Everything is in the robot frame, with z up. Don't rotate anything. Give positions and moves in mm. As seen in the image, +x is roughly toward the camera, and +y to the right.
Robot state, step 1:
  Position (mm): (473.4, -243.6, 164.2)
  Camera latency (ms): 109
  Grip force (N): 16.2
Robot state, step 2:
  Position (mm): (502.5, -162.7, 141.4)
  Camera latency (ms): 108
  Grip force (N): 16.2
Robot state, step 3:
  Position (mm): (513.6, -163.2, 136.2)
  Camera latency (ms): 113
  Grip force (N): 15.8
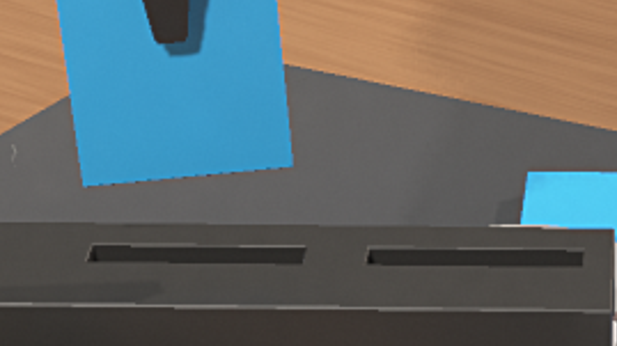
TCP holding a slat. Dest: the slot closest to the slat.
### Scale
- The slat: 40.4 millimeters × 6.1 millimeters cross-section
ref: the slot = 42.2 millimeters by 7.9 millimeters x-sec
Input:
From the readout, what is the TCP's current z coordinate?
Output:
136.2
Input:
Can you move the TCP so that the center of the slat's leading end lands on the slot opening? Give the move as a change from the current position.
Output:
(1.0, 0.7, -17.6)
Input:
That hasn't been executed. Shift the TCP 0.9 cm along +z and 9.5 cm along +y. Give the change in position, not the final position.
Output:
(0.0, 95.0, 9.0)
